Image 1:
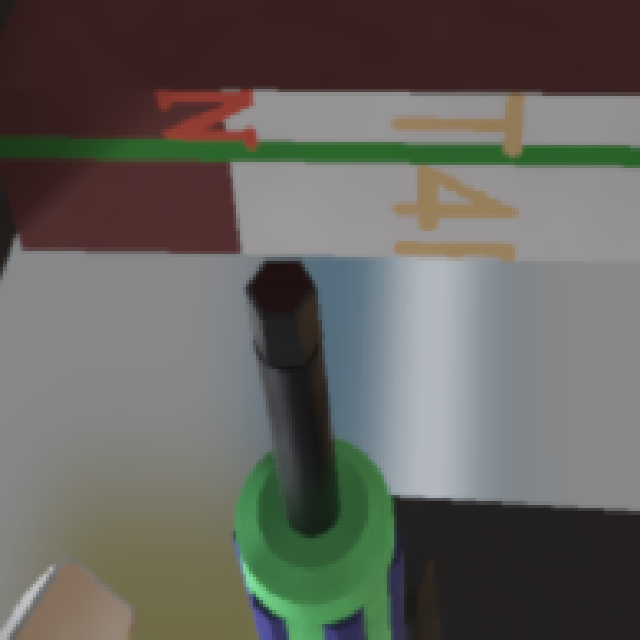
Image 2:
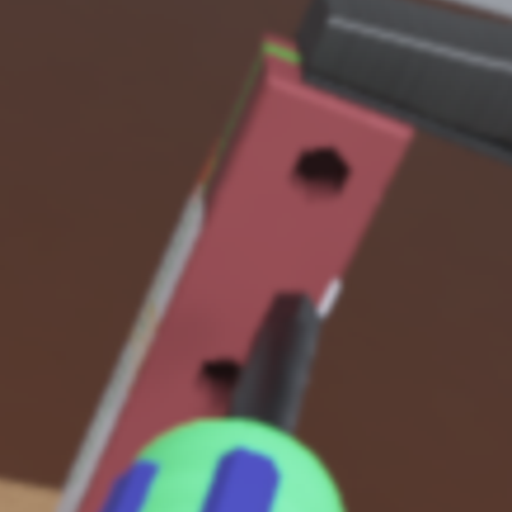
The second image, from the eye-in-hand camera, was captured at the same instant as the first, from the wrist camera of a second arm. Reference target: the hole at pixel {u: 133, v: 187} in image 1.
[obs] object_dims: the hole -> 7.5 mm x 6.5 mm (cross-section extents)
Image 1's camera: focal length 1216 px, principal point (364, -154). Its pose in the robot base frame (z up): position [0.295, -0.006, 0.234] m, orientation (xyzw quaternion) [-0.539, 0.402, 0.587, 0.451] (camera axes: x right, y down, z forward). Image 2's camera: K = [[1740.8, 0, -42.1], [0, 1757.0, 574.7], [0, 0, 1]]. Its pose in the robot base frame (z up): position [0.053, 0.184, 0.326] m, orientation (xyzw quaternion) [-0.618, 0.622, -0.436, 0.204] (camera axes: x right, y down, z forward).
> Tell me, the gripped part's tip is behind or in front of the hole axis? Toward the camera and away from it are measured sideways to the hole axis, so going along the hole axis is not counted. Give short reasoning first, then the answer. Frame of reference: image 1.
Image 1: tip at (280, 286), hole at (133, 187)
Image 2: tip at (292, 316), hole at (319, 174)
Let g be the gap along the axis, d the offset away from image 1's camera, and s the offset to the right in image 1
s ≈ 12.1 mm
In image 1 it looks 12.1 mm out along the axis: 0.68 g - 0.73 d + 0.05 s = 12.1
In image 2 it looks -5.4 mm across the axis (right is positive): -0.66 d - 0.75 s = -5.4
Solving: g = 10.9 mm, d = -5.6 mm
Final answer: in front
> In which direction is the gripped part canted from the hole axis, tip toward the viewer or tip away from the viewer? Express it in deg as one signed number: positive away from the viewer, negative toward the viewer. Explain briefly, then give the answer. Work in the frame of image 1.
Tip at (280, 286)
50 mm back along its center line: (311, 496)
If it were straight, that would be at (308, 563)
The difference has a component of 61.9 px away from the viewer
At about 8.38 px/mm, that's 61.9 / 8.38 = 7.4 mm
Its back end leans asin(7.4 / 50) = 9° that way, so its tip points toward the viewer
Final answer: -9
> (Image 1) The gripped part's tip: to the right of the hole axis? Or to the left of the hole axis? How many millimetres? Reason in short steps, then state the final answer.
Tip at (280, 286), hole at (133, 187)
Gap along the axis ≈ 10.8 mm
Pushed straight in, it lands at (272, 208)
Its miss has a component of 134.1 px to the right
Scale that way ≈ 11.12 px/mm
Offset = 134.1 / 11.12 = 12.1 mm
Final answer: 12.1 mm right
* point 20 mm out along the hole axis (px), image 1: (159, 324)
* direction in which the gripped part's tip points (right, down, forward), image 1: [-0.03, -0.75, -0.66]
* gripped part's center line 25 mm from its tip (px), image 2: (267, 395)
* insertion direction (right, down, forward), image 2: [0.13, -0.51, 0.85]
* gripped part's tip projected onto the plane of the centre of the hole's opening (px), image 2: (289, 280)
